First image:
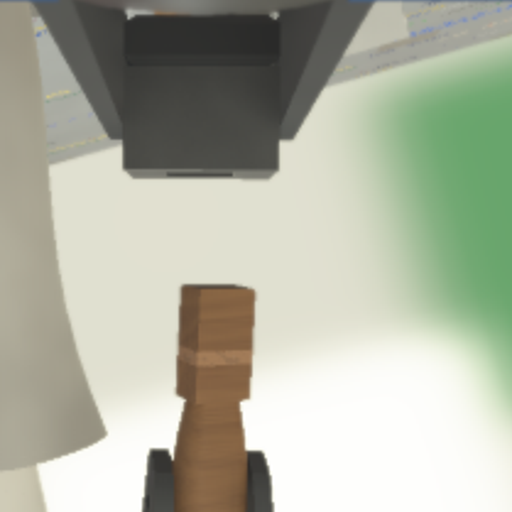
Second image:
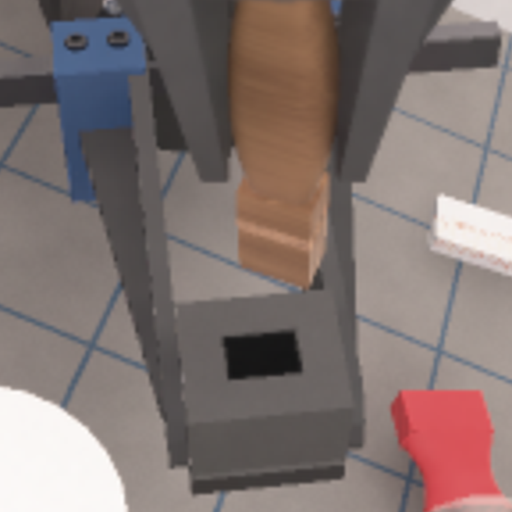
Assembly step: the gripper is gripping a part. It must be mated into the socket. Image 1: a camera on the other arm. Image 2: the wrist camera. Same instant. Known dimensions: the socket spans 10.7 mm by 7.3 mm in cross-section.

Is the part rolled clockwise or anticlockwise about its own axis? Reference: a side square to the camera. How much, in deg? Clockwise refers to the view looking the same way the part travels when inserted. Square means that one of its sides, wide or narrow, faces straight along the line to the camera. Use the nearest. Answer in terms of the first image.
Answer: 30° clockwise

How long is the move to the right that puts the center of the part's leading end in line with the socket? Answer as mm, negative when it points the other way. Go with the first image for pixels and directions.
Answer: -3.0

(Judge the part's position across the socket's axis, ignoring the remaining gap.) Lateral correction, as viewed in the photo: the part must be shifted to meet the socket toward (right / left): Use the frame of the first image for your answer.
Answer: Left

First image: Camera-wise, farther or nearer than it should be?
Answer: Nearer

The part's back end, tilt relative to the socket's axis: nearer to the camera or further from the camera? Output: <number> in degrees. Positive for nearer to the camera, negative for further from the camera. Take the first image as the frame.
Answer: -3

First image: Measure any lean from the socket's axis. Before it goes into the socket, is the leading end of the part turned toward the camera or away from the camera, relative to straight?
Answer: toward

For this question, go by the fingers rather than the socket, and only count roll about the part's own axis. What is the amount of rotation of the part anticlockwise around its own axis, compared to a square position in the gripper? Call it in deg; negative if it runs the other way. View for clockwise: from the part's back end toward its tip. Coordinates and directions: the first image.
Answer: -21

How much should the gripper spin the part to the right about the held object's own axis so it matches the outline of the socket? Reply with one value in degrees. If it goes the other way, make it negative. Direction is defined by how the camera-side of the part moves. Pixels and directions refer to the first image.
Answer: -29

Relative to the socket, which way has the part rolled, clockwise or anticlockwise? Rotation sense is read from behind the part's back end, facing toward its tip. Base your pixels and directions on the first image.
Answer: clockwise
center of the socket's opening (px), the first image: x=200, y=174
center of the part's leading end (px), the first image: x=217, y=286
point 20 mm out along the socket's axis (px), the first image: x=199, y=295
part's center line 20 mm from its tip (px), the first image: x=212, y=409
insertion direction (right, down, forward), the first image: [0.01, -1.00, 0.02]
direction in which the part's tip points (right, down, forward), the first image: [0.04, -1.00, -0.04]
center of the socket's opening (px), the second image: x=262, y=353
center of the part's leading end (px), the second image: x=282, y=259
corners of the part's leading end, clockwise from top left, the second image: x=258, y=231, x=323, y=252, x=306, y=289, x=241, y=267
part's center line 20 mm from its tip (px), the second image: x=283, y=173
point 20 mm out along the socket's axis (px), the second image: x=265, y=274
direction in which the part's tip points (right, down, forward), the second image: [0.02, 0.54, 0.84]
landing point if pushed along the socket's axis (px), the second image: x=278, y=332
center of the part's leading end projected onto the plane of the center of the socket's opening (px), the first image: x=218, y=173

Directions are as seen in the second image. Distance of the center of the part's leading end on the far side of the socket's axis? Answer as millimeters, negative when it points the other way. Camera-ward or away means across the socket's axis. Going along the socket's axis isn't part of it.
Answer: 3.9

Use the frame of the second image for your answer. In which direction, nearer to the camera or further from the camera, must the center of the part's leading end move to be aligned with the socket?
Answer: nearer
